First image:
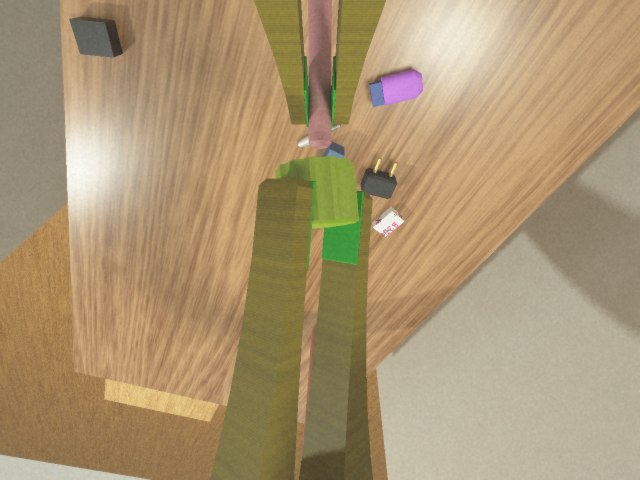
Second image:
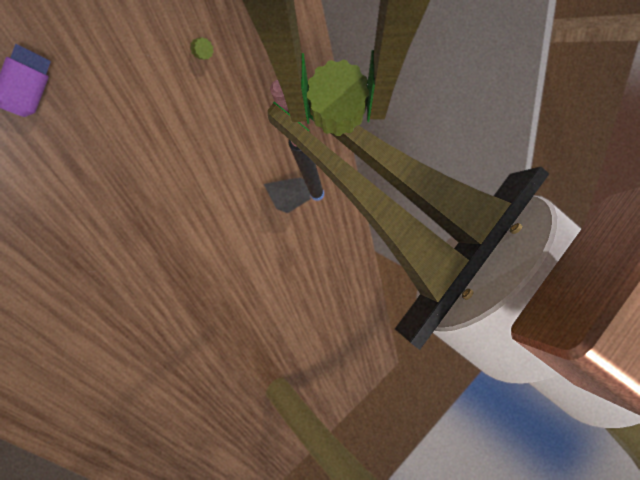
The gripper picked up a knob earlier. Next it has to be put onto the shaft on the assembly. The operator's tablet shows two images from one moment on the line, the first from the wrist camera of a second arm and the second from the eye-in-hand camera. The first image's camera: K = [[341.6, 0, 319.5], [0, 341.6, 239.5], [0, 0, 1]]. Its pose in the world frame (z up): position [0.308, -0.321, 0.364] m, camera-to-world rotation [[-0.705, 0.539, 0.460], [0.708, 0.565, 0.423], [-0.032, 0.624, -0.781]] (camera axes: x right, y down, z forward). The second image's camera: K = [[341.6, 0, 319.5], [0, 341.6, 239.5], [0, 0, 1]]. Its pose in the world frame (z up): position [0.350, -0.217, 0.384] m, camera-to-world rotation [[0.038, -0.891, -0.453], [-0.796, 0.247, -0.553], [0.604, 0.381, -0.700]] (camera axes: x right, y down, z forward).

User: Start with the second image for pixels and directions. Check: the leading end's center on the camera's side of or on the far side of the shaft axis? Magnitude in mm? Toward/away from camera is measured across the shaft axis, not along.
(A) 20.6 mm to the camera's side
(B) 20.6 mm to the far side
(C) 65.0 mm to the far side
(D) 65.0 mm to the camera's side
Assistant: A

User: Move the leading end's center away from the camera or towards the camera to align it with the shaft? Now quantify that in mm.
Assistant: 20.6 mm away

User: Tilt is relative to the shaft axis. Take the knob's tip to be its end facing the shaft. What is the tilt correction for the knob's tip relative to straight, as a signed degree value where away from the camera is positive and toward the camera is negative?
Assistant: -7°

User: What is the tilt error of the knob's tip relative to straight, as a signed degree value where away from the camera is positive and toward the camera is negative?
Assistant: +7°

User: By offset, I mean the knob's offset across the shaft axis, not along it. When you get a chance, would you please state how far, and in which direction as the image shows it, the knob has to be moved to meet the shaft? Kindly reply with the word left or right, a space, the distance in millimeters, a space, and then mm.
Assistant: left 18.9 mm

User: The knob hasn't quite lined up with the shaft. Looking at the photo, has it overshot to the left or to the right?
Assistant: It has overshot to the right.
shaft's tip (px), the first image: (320, 147)
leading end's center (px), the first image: (314, 168)
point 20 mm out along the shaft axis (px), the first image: (320, 210)
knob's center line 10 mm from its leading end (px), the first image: (318, 209)
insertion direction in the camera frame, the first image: [0.00, -1.00, -0.04]
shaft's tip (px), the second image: (278, 86)
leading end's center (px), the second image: (337, 108)
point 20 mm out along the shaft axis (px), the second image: (266, 50)
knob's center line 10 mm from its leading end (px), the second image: (337, 95)
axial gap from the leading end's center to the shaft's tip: 11.2 mm
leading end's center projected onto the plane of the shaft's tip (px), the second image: (339, 123)
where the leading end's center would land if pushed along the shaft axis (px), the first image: (314, 120)

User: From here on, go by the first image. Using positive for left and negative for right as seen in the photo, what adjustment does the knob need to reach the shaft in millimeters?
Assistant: -1.4 mm

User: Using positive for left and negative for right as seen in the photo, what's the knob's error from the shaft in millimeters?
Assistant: +1.4 mm

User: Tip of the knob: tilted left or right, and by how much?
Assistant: Left by 5°

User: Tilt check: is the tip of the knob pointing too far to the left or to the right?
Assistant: left
